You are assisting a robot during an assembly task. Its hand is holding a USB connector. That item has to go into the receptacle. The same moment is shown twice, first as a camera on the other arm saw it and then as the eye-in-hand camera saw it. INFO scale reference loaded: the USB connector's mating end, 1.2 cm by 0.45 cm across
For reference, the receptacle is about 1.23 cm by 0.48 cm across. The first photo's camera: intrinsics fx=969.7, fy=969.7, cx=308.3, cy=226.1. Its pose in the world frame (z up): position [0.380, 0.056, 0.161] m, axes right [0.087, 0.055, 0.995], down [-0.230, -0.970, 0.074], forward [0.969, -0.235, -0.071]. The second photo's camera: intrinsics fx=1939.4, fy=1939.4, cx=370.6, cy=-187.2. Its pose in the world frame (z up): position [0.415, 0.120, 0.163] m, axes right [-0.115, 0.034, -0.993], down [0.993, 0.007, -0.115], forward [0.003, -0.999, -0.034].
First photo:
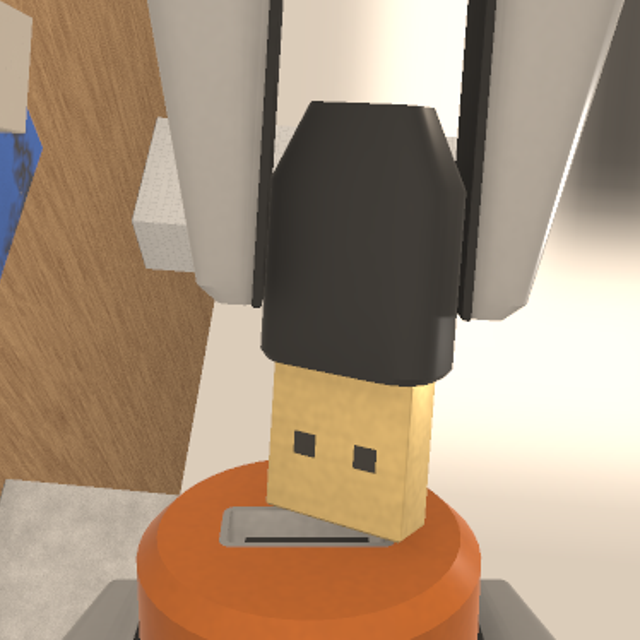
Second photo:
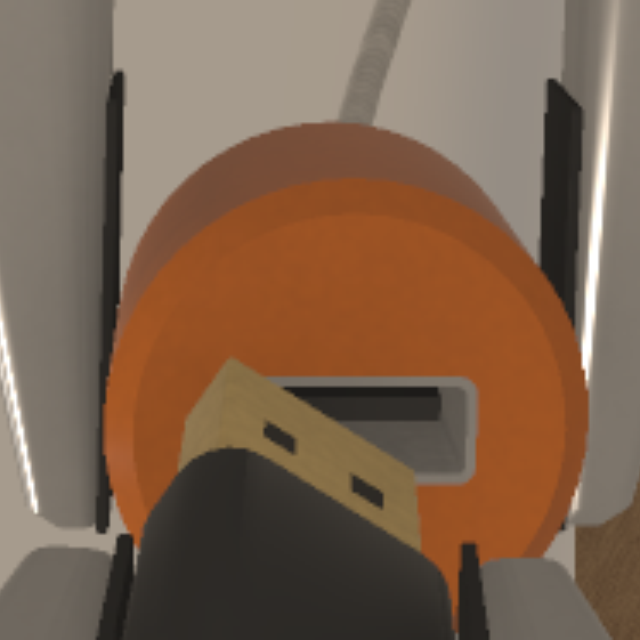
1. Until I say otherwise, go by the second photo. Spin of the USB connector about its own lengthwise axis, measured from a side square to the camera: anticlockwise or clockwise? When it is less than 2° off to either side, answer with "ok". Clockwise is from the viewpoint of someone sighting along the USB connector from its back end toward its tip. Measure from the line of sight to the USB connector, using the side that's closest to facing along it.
clockwise
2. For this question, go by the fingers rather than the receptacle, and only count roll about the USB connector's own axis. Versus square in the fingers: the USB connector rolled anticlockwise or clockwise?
clockwise
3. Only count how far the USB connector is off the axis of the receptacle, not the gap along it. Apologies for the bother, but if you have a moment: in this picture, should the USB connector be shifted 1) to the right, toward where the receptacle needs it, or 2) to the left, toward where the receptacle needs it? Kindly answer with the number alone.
1
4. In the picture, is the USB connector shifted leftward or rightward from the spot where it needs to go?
It's shifted leftward.
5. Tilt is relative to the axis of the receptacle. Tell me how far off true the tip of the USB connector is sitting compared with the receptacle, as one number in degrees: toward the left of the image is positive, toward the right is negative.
-5.4°
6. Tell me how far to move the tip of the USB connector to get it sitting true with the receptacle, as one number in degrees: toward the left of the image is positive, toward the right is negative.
5.4°
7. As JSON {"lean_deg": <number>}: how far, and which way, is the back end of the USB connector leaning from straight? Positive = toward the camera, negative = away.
{"lean_deg": -7.4}
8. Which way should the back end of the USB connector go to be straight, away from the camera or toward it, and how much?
Toward the camera, 7.4 degrees.
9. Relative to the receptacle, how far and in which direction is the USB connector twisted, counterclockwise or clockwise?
It's twisted 32.0° clockwise.
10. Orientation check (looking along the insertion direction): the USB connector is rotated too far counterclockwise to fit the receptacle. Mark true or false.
False
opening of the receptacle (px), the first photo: (307, 526)
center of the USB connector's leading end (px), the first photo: (343, 515)
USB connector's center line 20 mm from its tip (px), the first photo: (361, 262)
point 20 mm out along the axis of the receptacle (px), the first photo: (306, 279)
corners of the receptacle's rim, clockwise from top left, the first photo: (230, 510), (383, 510), (388, 543), (225, 543)
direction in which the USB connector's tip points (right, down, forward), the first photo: [-0.06, 0.99, 0.09]
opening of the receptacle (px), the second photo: (353, 430)
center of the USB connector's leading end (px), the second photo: (300, 445)
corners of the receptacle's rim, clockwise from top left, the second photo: (241, 386), (467, 387), (465, 474), (238, 474)
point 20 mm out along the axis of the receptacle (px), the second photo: (390, 582)
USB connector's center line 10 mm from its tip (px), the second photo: (297, 544)
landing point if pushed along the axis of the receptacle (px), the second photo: (300, 441)
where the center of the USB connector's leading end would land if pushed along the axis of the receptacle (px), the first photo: (343, 522)
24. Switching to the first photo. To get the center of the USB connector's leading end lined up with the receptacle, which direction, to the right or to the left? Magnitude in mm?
left, 2.9 mm
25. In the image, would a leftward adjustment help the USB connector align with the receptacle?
Yes
